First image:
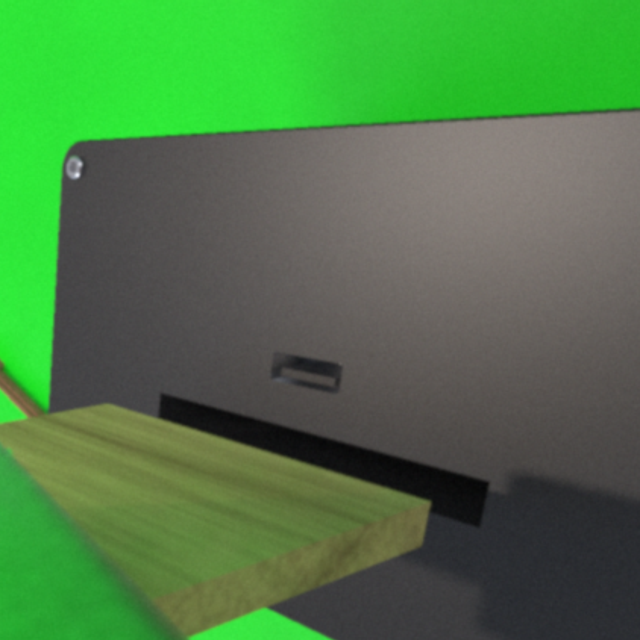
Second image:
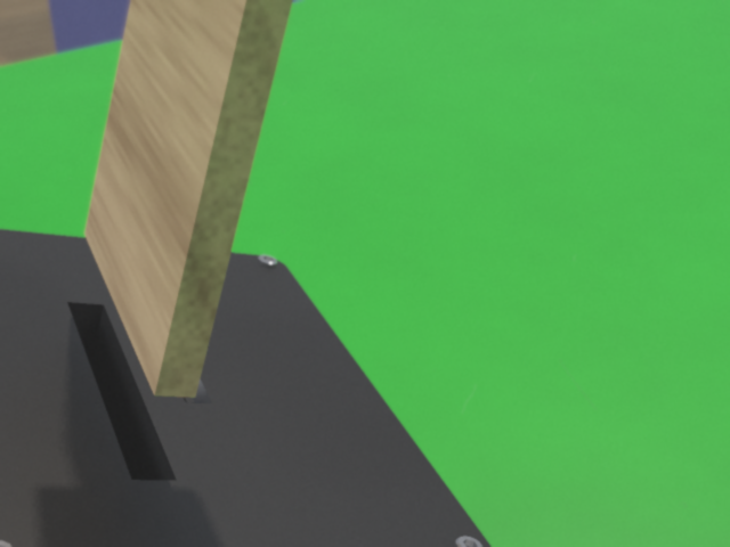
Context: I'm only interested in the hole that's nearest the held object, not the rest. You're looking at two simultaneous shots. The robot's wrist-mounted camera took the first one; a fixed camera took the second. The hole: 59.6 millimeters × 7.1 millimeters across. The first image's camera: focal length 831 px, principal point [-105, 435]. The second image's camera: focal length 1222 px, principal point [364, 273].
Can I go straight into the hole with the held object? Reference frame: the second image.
Yes. It's lined up and straight, so push it straight in.
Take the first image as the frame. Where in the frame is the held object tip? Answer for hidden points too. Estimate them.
[238, 462]
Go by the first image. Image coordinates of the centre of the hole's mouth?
[293, 449]
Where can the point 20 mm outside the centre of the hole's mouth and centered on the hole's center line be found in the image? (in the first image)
[215, 469]
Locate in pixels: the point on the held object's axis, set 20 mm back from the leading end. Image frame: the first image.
[150, 484]
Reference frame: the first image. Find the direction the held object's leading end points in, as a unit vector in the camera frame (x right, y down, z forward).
[0.86, -0.15, 0.49]
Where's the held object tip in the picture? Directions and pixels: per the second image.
[133, 307]
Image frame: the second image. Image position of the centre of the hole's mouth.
[116, 381]
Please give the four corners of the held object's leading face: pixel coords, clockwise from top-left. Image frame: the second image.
[84, 234], [117, 237], [195, 398], [154, 396]
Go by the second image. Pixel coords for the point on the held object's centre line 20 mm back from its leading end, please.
[157, 198]
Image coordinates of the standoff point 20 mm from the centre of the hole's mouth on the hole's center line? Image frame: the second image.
[138, 277]
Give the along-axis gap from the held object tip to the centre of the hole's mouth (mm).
14
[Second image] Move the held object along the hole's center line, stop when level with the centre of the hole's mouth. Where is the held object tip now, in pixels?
[117, 381]
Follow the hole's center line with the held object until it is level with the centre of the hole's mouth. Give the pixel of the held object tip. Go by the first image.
[294, 448]
